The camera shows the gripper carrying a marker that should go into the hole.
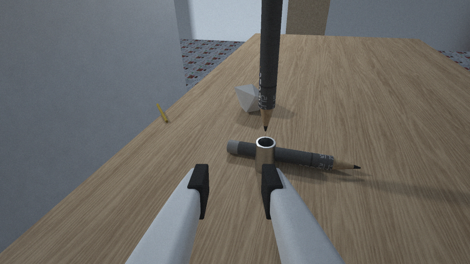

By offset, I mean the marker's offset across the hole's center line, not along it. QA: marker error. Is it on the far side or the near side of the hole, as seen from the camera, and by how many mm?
Far side, 3 mm
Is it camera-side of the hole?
No.
